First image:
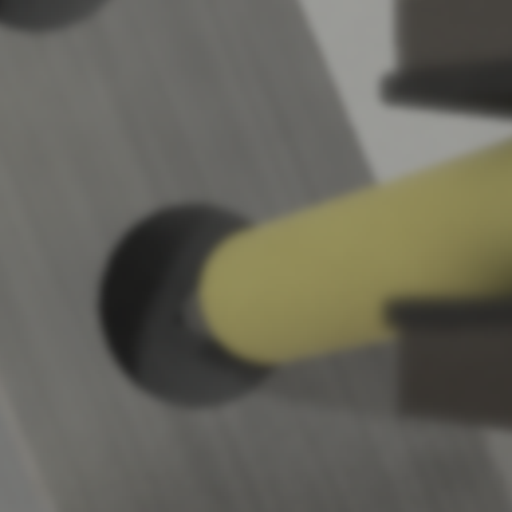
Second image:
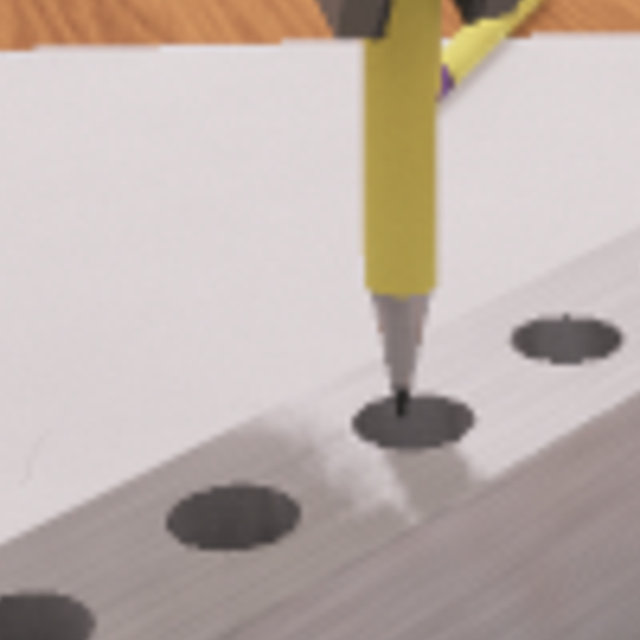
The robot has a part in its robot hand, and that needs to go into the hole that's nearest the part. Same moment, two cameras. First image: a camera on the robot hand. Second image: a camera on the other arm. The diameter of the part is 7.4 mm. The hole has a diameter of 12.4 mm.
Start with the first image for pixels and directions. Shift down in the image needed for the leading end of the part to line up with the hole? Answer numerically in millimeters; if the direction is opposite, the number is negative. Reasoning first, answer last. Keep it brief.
Leading end at (180,319), hole at (196,305)
Gap along the axis ≈ 0.2 mm
Pushed straight in, it lands at (179,319)
Its miss has a component of 13.2 px down in the image
Scale that way ≈ 16.65 px/mm
Offset = 13.2 / 16.65 = 0.8 mm
Final answer: -0.8
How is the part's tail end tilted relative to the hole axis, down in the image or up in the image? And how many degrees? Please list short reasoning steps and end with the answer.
Leading end at (180,319)
30 mm back along its center line: (397,258)
If it were straight, that would be at (457,307)
The difference has a component of 51.5 px up in the image
At about 20.54 px/mm, that's 51.5 / 20.54 = 2.5 mm
Its tail end leans asin(2.5 / 30) = 5° that way, so its leading end points down in the image
Final answer: up, 5°
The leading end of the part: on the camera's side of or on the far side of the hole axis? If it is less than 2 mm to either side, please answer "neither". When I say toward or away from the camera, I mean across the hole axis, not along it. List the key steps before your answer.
The first image: leading end at (180,319), hole at (196,305)
The second image: leading end at (401,416), hole at (413,421)
Let g be the gap along the axis, d the offset away from the first image's camera, and s the offset downward in the first image
s ≈ 0.8 mm
In the first image it looks -0.9 mm out along the axis: 0.43 g + 0.9 d = -0.9
In the second image it looks 0.5 mm out along the axis: 0.89 g - 0.41 d - 0.2 s = 0.5
Solving: g = 0.2 mm, d = -1.1 mm
Final answer: neither
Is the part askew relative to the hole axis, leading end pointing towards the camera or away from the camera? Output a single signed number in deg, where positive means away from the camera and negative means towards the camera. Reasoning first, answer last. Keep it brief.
If it were straight, the part would be seen about 25° from end-on
It's seen about 20° from end-on
Its tail end leans 25 - 20 = 5° towards the camera, so its leading end points away from the camera
Final answer: 5
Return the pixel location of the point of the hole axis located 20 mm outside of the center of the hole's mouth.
(369,296)
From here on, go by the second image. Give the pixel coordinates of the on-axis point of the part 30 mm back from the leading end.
(401,121)
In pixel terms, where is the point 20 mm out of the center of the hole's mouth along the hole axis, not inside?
(407,234)
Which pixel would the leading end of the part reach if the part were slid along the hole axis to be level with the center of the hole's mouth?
(401,418)
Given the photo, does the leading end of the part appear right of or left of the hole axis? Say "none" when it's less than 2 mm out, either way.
none
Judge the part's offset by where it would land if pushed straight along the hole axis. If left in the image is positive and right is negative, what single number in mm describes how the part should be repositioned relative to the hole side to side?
-1.2 mm
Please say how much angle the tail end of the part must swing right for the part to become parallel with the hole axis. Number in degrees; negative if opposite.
-2
